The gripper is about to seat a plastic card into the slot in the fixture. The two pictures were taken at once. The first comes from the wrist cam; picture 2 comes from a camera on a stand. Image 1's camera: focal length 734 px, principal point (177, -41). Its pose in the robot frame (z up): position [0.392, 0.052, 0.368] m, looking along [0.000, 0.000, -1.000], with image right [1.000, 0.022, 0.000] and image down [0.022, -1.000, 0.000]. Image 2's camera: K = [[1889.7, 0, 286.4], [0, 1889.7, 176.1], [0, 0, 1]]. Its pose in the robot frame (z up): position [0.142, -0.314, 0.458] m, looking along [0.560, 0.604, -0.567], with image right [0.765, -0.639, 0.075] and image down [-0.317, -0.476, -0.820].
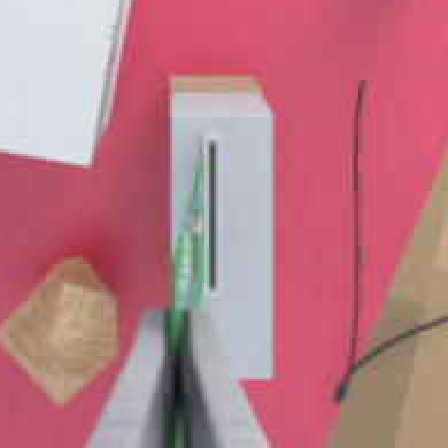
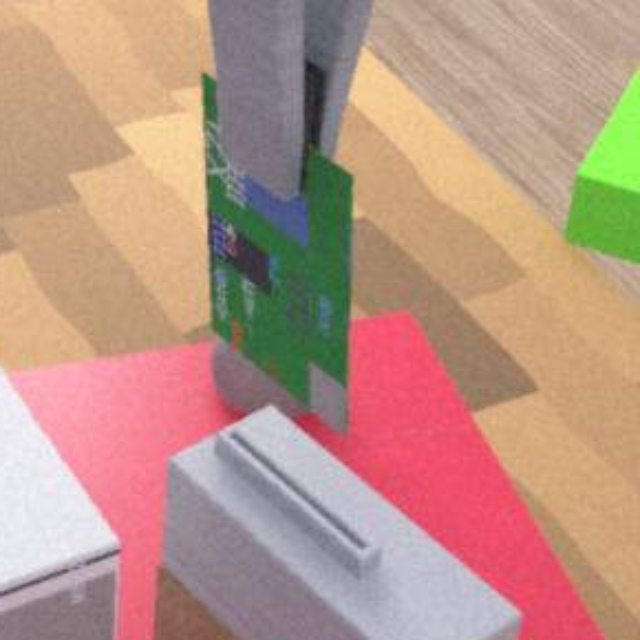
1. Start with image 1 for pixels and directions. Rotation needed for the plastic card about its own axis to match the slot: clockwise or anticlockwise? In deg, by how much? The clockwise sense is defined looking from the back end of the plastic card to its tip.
0.0°
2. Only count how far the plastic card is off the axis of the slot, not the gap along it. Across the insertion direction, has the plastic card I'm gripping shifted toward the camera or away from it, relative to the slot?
It has shifted toward the camera.
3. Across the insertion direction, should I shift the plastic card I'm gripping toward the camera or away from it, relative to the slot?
I should shift it away from the camera.
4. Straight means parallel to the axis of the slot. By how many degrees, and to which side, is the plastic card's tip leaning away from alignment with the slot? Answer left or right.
6.0 degrees, right
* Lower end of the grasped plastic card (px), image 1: (203, 236)
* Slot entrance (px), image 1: (212, 217)
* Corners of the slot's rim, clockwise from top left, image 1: (209, 143), (215, 143), (215, 291), (209, 291)
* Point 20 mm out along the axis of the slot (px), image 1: (215, 237)
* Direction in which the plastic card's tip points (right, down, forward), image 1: [0.11, 0.00, 0.99]
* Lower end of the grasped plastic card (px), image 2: (277, 382)
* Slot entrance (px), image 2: (296, 487)
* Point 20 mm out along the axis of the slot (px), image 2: (302, 433)
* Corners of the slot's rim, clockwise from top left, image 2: (229, 434), (235, 430), (368, 544), (361, 548)
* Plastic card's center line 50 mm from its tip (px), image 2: (275, 237)
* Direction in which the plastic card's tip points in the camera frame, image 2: [0.00, 0.78, 0.62]
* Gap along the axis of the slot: 36.2 mm
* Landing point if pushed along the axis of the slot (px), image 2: (267, 481)
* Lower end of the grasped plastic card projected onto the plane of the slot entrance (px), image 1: (199, 199)
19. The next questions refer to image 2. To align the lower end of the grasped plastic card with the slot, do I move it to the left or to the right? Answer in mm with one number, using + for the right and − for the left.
8.0
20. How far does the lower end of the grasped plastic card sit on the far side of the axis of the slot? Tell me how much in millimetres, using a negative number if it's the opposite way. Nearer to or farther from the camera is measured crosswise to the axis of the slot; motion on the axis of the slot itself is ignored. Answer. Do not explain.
1.1
